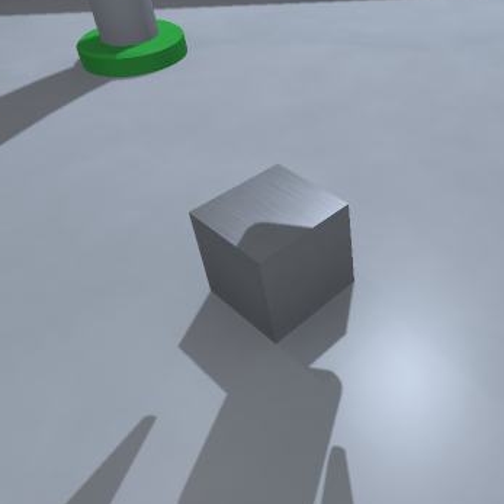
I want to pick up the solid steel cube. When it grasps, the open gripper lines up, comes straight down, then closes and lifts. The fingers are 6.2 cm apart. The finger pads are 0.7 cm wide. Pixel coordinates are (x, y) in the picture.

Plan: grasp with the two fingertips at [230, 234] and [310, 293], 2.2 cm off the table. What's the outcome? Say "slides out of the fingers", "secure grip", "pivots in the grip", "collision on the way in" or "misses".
secure grip
